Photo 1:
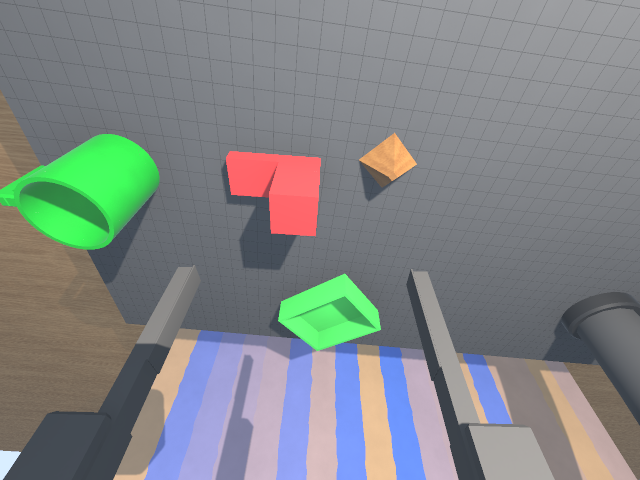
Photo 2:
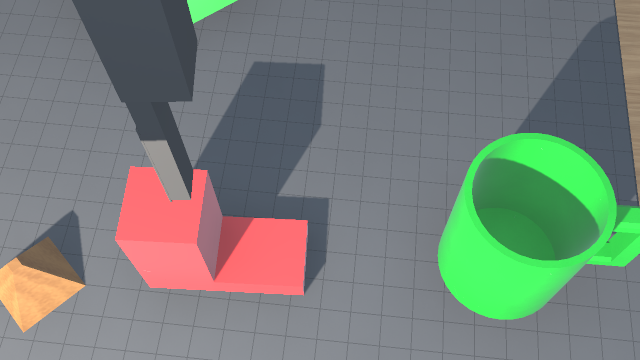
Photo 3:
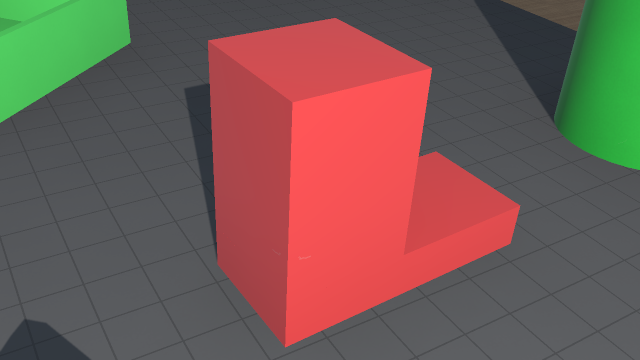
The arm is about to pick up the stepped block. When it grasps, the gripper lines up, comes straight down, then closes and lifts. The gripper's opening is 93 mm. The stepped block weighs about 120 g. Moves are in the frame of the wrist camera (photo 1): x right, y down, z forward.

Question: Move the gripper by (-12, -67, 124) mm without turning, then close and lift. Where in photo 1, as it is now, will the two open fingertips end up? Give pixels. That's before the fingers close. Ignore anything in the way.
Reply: (243, 179) and (350, 180)

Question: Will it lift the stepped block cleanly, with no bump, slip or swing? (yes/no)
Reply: yes
